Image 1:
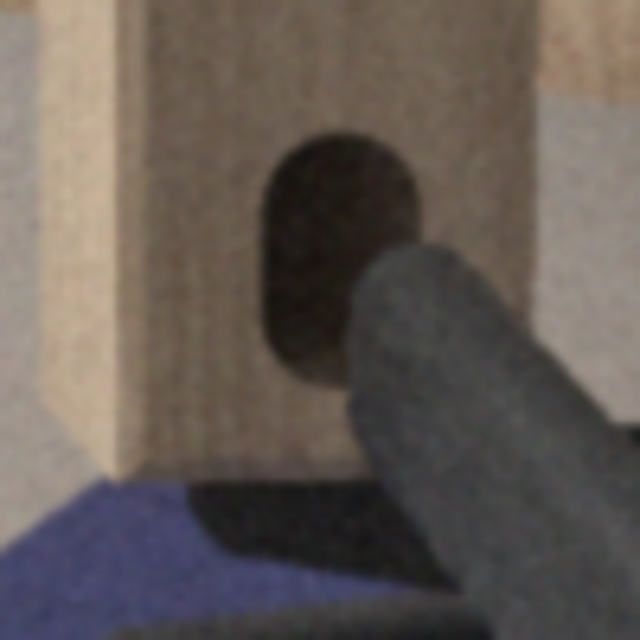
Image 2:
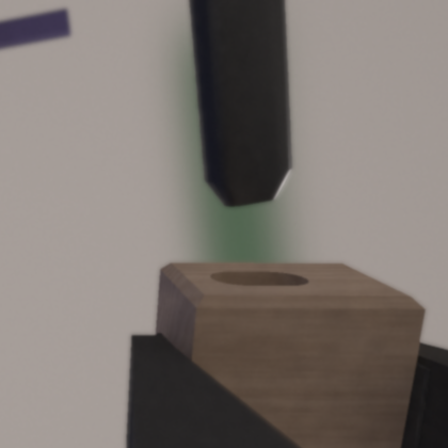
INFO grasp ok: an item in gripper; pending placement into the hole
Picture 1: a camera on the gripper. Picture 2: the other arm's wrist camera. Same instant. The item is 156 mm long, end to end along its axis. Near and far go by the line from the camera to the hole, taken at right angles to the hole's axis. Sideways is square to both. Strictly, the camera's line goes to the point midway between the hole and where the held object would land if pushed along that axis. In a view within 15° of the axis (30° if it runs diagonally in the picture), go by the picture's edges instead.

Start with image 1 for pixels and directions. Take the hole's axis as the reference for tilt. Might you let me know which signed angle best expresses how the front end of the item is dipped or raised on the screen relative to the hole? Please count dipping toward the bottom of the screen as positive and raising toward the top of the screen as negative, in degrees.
-10.4°
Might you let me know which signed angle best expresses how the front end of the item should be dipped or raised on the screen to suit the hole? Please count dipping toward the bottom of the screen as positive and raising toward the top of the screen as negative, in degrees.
+10.4°
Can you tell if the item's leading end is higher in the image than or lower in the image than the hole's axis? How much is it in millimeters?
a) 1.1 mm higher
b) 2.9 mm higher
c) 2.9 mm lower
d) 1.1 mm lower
c
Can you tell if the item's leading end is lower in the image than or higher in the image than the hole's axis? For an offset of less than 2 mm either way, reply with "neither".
Lower
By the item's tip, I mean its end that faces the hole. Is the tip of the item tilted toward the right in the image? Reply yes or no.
no
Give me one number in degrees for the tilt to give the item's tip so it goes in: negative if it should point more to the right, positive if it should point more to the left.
-2.7°
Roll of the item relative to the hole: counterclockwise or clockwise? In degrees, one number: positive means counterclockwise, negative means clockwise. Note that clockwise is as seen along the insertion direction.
0.0
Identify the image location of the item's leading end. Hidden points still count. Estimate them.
(397, 336)
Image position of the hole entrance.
(340, 261)
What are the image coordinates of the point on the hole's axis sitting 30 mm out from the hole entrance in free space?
(447, 311)
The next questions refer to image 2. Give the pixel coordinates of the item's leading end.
(249, 201)
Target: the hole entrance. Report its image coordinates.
(258, 278)
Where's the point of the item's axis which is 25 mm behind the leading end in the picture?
(237, 15)
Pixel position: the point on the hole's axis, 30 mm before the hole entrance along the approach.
(282, 65)
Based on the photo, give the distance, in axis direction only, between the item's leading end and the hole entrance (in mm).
11.5 mm
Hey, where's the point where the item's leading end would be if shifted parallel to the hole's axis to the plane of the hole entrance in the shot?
(241, 280)
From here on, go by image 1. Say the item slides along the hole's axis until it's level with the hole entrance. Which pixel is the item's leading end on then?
(359, 315)
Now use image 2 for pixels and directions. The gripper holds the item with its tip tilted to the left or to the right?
The tip is tilted to the right.
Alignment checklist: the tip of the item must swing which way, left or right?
left
